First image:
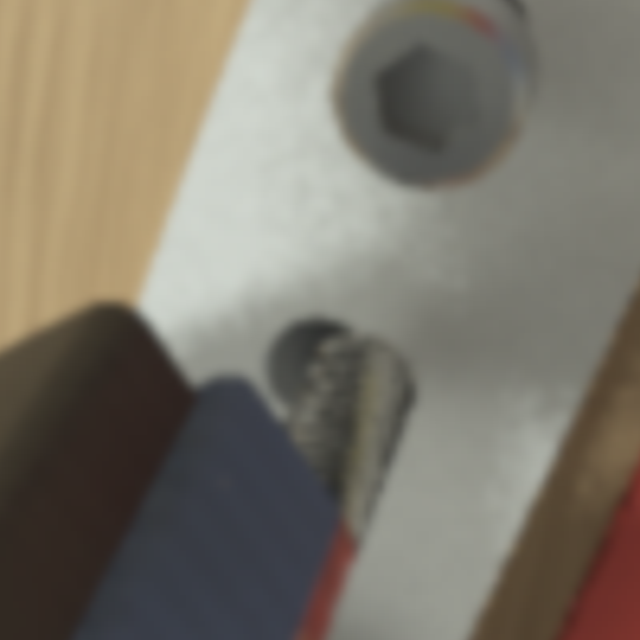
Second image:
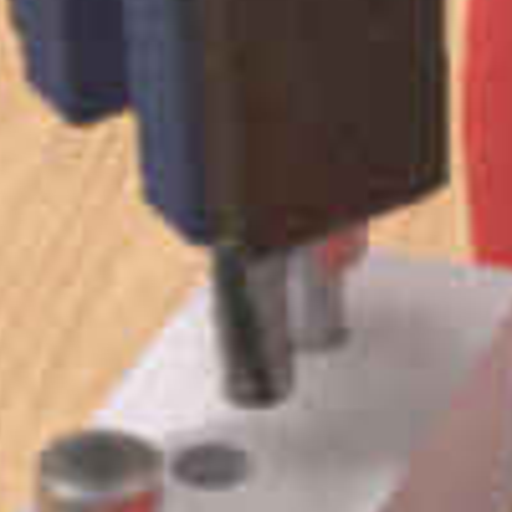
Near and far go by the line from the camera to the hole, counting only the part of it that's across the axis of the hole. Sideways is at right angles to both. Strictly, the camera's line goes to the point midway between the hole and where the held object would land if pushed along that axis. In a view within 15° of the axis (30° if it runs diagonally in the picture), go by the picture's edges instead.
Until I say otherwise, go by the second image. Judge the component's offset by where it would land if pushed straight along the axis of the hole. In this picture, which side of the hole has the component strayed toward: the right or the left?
It has strayed toward the right.
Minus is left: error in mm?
3.6 mm
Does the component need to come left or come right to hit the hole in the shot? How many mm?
Left, 3.6 mm
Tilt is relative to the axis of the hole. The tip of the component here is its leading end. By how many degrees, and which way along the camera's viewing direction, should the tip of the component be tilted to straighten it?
7° toward the camera
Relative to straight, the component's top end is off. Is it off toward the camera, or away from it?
toward
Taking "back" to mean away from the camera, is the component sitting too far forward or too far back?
too far back
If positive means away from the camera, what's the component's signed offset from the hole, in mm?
+2.2 mm
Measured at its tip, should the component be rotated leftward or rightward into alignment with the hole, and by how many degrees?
Leftward, 3°
